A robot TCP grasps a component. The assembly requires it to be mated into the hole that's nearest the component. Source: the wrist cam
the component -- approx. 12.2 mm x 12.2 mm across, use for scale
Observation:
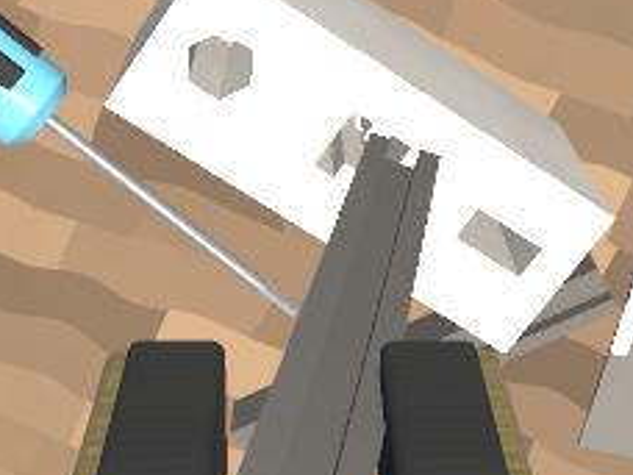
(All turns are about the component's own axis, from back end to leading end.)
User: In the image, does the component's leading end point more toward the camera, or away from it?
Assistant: away

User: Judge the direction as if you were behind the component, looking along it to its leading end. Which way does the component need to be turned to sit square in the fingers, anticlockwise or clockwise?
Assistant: anticlockwise
